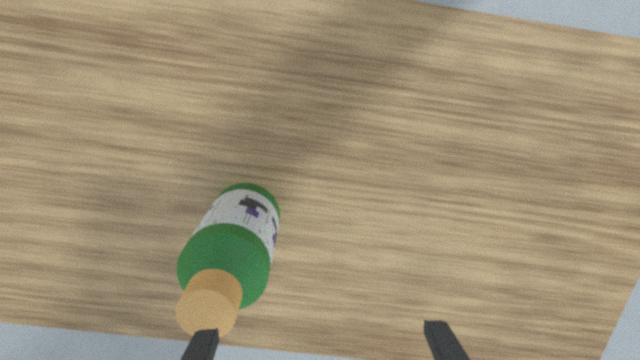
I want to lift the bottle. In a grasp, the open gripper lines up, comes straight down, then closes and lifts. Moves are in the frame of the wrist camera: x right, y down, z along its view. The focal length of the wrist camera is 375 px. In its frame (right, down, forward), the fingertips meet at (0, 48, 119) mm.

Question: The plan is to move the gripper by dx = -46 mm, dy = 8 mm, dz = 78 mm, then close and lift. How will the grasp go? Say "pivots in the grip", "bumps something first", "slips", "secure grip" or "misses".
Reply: secure grip

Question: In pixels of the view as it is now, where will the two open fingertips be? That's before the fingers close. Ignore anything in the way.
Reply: (171, 288) and (295, 284)

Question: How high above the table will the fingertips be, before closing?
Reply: 95 mm

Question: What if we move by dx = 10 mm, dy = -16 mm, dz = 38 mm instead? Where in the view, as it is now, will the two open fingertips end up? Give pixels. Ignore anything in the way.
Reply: (266, 257) and (421, 252)

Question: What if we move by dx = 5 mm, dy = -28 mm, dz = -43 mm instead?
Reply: (187, 284) and (509, 272)

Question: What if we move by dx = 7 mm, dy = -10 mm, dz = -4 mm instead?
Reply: (237, 307) and (449, 299)

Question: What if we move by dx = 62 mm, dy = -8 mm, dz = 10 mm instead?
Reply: (408, 297) and (596, 290)

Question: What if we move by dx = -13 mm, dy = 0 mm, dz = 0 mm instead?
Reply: (177, 333) and (381, 325)

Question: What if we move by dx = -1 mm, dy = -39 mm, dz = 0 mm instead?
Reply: (215, 210) and (419, 203)
